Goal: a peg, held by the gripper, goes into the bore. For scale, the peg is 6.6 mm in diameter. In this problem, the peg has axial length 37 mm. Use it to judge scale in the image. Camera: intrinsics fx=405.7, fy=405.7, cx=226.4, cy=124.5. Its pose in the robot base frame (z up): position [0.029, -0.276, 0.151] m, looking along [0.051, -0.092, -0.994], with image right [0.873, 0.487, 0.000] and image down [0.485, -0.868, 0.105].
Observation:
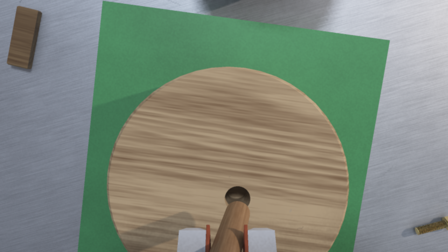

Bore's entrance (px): [237, 198]
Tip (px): [237, 212]
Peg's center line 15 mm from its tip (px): [230, 237]
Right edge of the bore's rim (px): [250, 197]
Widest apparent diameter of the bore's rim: 26 px
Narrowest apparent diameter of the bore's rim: 25 px
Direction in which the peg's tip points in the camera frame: [0.14, -0.17, 0.98]
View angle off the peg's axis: 23°
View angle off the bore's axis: 16°
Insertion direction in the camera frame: [0.00, -0.11, 0.99]
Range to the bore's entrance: 11.7 cm
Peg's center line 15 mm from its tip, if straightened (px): [239, 233]
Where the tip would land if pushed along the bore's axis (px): [237, 204]
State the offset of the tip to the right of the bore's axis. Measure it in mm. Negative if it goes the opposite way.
-0.3
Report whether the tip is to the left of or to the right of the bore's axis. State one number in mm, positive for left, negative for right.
0.3
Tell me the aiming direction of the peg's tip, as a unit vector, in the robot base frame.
[0.09, 0.13, -0.99]
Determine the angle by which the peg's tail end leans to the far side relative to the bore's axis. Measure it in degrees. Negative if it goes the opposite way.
3
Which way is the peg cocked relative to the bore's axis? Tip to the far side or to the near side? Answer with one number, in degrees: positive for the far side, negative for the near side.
-3
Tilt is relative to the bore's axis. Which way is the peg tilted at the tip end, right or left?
Right
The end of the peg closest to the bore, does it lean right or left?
It leans right.
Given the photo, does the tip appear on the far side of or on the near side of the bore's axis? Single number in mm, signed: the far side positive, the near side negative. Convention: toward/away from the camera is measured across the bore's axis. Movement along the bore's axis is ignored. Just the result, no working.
1.6
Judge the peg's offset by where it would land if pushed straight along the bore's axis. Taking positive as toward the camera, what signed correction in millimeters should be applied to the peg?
+1.6 mm
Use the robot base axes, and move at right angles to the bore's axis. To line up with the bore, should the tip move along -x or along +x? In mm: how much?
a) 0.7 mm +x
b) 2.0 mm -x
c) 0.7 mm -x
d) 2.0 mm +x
c
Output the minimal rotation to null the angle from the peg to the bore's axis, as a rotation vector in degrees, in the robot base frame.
[-7, 5, 0]
